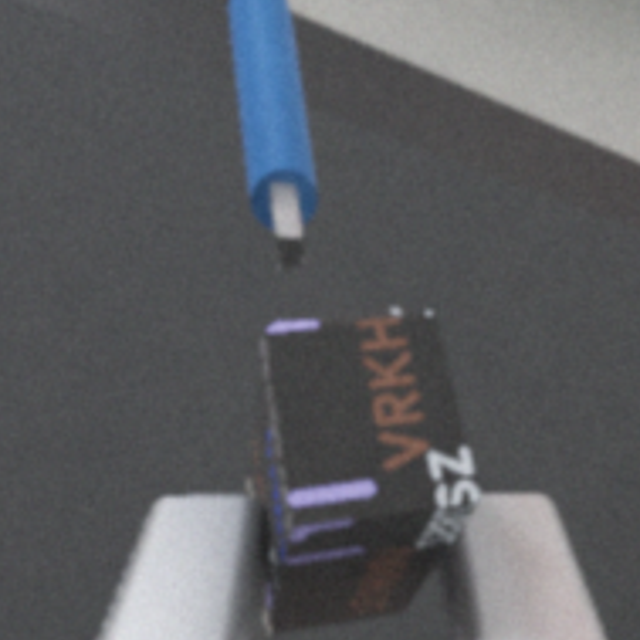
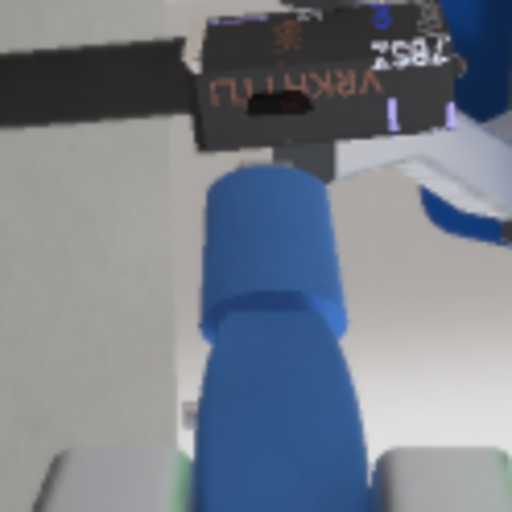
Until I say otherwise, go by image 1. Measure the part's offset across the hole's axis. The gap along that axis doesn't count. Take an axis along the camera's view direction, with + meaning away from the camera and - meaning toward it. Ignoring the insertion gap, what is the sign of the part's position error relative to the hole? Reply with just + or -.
+
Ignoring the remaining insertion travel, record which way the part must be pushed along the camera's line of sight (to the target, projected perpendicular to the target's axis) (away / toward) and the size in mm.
Toward, 0.9 mm
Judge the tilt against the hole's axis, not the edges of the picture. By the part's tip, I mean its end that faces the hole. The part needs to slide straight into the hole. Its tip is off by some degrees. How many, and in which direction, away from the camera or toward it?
3 degrees, away from the camera.
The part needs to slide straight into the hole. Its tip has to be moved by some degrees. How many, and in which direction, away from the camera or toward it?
3 degrees, toward the camera.
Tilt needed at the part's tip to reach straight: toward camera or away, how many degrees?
Toward, 3°
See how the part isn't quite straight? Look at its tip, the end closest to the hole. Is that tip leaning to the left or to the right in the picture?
Left
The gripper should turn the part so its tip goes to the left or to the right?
So the tip goes to the right.
